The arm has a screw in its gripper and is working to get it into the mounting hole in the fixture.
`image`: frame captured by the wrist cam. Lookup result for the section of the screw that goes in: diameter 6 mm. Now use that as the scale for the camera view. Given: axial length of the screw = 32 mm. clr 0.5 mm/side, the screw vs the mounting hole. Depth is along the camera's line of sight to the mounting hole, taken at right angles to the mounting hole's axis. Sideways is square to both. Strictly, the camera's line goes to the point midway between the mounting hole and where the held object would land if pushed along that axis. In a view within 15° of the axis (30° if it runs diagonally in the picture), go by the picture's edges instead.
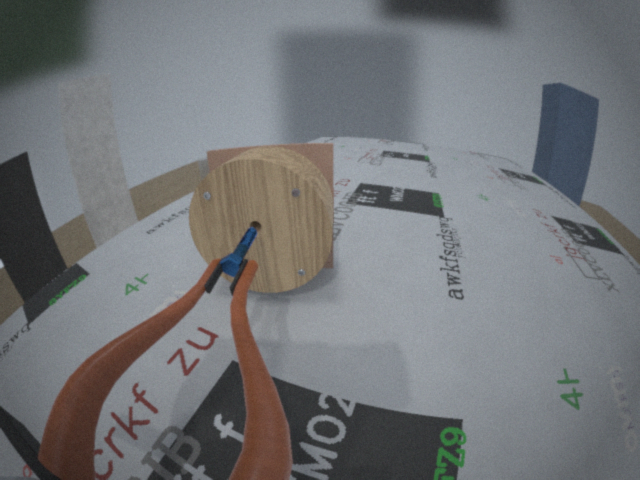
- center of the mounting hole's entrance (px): [255, 226]
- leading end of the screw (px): [252, 232]
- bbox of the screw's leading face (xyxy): [247, 227, 257, 236]
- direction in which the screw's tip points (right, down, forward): [0.06, -0.50, 0.86]
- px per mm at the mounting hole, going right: 1.8
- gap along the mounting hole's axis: 6 mm
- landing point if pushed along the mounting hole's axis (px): [255, 226]
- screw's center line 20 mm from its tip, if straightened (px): [239, 252]
